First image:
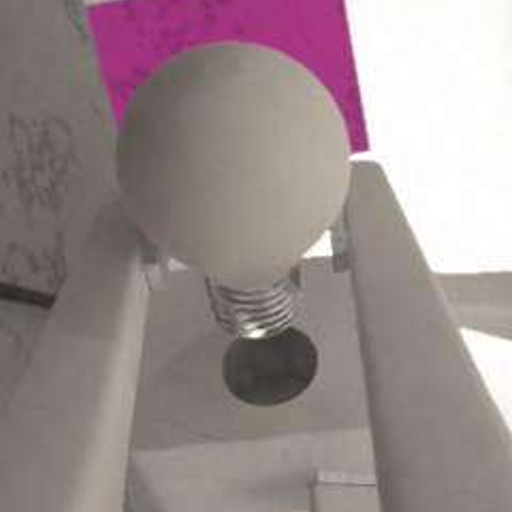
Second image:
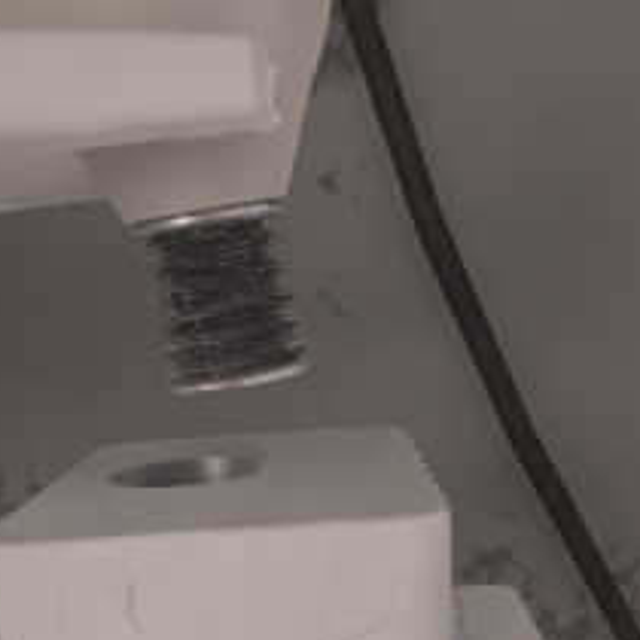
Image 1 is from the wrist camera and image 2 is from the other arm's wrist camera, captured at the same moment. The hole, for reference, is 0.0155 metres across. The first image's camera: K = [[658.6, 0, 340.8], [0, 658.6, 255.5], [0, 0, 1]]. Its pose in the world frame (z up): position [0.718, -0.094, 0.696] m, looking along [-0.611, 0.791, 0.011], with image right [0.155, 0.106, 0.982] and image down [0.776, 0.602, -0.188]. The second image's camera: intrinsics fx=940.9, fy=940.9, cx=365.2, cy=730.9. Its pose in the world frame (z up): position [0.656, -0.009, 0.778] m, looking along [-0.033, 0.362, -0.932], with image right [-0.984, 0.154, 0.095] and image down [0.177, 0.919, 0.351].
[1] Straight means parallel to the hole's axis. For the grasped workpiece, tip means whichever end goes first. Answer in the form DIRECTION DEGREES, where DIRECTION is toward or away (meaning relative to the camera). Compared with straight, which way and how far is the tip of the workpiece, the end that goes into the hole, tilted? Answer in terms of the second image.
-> away 3
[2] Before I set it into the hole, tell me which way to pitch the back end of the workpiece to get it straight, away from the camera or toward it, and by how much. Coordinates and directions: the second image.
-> Away from the camera by 3°
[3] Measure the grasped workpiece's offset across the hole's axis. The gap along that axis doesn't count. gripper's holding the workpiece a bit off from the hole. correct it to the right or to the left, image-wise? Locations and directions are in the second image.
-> to the left
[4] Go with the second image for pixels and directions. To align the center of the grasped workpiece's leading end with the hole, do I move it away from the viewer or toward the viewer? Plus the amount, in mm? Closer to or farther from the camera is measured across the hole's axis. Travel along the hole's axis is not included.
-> Toward, 0.3 mm
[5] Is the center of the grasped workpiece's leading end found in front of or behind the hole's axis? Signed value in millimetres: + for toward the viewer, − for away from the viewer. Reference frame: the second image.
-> -0.3
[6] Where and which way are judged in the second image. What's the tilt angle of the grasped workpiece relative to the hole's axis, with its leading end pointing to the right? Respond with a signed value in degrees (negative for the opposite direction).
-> +6
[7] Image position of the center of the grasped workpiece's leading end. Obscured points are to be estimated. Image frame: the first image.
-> (256, 303)
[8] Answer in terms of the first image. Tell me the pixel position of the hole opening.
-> (269, 363)
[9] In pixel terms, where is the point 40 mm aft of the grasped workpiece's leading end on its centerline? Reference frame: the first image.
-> (227, 99)
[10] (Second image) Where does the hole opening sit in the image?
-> (188, 471)
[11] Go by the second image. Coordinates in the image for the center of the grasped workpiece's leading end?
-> (241, 379)
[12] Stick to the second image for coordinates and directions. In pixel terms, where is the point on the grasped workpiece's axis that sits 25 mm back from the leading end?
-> (174, 58)
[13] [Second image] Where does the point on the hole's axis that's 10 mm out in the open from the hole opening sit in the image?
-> (173, 360)
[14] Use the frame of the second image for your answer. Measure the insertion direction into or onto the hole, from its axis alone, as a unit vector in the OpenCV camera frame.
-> [0.06, 0.90, 0.43]
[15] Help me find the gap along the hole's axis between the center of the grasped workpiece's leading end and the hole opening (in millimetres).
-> 8.0 mm
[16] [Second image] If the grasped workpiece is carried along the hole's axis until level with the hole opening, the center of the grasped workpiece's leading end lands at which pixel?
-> (250, 465)
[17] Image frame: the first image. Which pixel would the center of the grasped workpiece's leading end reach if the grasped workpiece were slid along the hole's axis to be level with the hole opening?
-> (263, 333)
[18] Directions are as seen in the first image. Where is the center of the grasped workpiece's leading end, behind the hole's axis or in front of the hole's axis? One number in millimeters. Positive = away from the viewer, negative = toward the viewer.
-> +6.0
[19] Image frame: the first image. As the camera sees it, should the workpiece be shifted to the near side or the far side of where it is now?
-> the near side
